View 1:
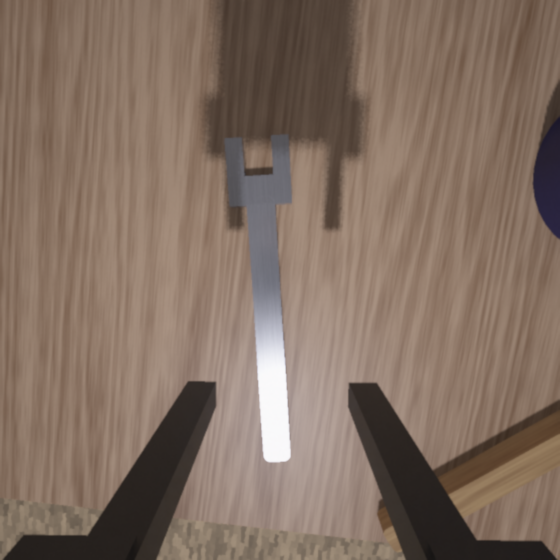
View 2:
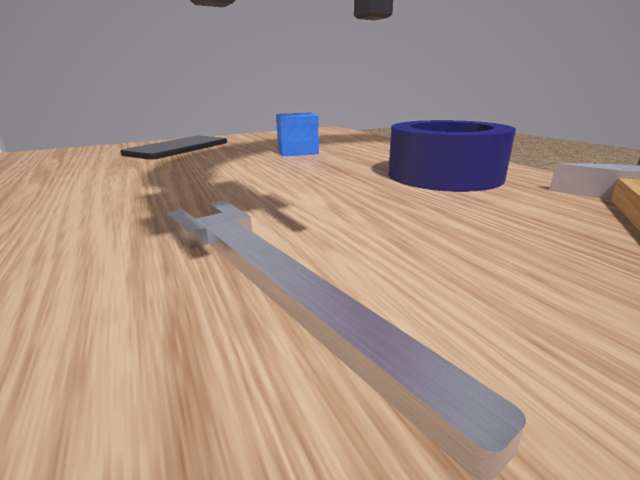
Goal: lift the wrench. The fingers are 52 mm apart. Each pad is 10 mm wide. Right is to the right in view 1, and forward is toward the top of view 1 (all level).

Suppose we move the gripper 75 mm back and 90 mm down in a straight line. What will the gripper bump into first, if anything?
Nothing
